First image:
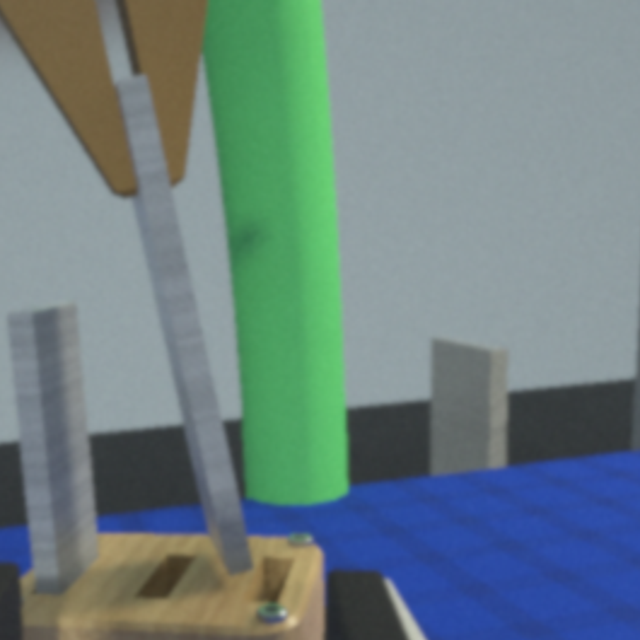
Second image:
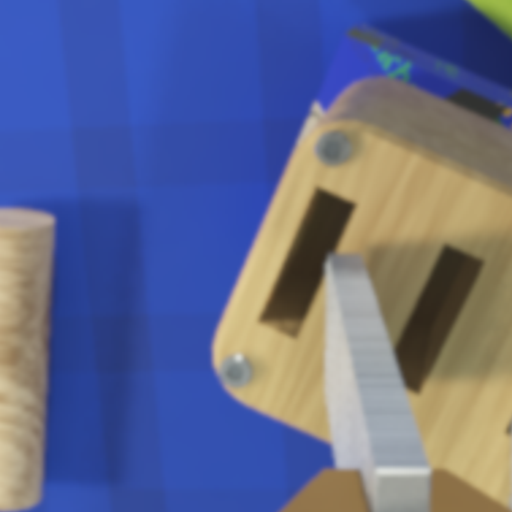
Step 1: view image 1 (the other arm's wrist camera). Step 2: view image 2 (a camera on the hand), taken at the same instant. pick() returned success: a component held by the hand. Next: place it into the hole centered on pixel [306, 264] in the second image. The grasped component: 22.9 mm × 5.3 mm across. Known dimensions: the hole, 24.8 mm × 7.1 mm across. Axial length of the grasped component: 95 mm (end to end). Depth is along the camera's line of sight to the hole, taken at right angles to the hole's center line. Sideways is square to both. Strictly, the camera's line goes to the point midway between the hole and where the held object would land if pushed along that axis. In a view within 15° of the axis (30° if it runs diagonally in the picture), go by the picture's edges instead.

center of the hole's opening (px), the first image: [269, 578]
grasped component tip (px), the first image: [231, 553]
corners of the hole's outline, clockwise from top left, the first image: [263, 557], [295, 557], [277, 603], [241, 602]
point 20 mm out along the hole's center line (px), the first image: [266, 485]
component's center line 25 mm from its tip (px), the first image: [206, 443]
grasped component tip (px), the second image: [342, 322]
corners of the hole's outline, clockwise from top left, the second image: [316, 185], [357, 203], [296, 340], [256, 322]
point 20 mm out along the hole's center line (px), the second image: [288, 296]
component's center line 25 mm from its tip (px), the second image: [352, 368]
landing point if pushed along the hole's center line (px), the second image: [344, 317]
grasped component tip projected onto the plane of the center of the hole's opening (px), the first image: [231, 567]
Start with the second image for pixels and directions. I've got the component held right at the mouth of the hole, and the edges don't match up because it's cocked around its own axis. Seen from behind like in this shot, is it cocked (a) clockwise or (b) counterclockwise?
b
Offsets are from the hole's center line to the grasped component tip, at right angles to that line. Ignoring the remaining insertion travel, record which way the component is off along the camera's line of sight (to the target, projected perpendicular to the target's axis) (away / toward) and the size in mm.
Away, 5 mm
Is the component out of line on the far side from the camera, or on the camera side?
On the far side from the camera, 5 mm.
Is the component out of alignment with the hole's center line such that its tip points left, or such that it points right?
left
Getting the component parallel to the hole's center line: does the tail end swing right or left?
left
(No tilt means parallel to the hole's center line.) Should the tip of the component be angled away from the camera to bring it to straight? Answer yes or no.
no
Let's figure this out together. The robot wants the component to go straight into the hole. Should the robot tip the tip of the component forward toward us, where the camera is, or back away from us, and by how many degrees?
Forward toward us, 5 degrees.
